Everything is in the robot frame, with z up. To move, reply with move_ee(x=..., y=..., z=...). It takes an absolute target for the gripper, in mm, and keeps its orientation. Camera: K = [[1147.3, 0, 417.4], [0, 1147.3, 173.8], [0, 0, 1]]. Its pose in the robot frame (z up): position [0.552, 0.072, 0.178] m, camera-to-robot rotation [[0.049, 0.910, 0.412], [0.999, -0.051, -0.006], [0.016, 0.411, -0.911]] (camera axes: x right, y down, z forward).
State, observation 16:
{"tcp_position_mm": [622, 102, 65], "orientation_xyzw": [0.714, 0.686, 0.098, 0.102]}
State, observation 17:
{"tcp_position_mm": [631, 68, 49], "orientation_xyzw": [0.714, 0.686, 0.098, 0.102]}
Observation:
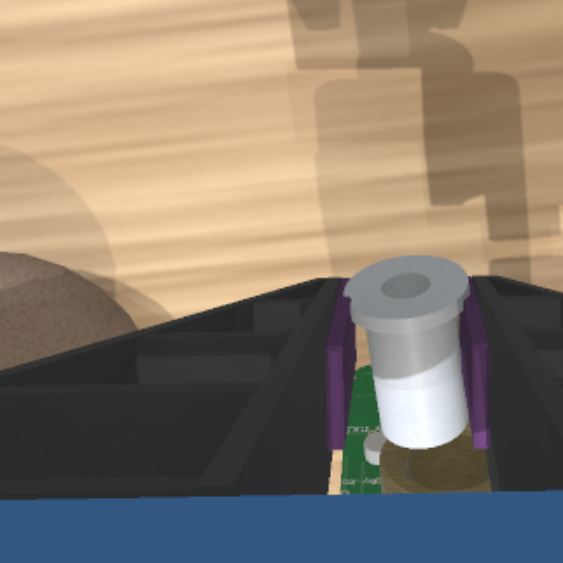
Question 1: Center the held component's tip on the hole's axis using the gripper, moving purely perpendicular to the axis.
move_ee(x=631, y=71, z=51)
